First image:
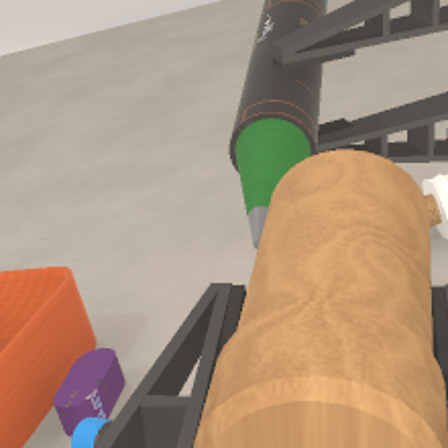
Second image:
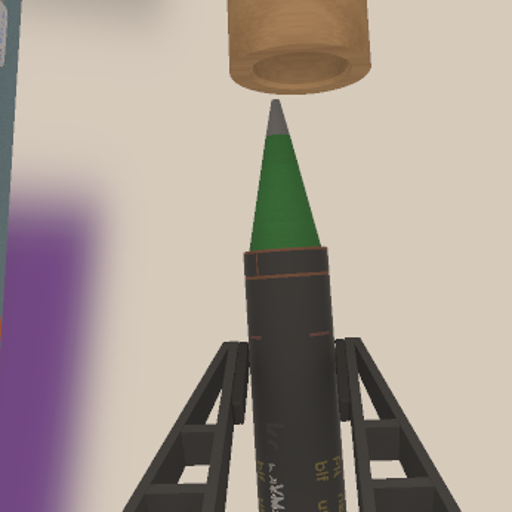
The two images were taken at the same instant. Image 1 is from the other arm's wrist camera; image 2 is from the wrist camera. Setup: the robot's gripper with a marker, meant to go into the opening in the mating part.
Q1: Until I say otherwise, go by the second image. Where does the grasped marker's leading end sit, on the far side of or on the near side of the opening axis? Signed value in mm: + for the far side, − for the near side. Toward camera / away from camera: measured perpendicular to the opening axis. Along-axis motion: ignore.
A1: 16.0

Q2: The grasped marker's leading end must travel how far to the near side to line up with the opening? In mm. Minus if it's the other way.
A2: 16.0

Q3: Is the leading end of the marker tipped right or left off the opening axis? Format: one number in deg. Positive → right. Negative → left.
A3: -1

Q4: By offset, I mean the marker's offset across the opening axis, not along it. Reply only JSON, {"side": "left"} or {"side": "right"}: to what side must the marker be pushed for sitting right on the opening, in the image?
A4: {"side": "right"}

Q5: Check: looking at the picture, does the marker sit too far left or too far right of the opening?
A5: Too far left

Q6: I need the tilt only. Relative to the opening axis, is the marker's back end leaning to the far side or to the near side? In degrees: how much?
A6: 3° to the far side

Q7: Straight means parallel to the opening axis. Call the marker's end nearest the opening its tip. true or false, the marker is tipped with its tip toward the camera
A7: true

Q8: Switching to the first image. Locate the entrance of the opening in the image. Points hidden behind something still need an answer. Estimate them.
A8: (348, 220)

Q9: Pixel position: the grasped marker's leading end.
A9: (258, 244)

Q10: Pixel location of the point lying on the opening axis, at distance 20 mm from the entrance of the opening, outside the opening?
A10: (355, 162)

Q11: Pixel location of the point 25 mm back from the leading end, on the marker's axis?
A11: (269, 171)

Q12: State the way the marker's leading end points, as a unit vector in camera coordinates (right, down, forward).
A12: [-0.01, 0.45, -0.89]

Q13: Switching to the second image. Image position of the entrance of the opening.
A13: (300, 71)

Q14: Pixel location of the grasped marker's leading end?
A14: (275, 100)

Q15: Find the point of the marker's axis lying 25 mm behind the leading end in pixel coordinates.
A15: (282, 213)

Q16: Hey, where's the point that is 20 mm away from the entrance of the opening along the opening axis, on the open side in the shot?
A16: (305, 171)

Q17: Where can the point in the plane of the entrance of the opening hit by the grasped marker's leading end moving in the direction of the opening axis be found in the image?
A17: (275, 99)

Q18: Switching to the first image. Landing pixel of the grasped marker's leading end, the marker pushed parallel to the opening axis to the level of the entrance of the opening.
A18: (258, 245)
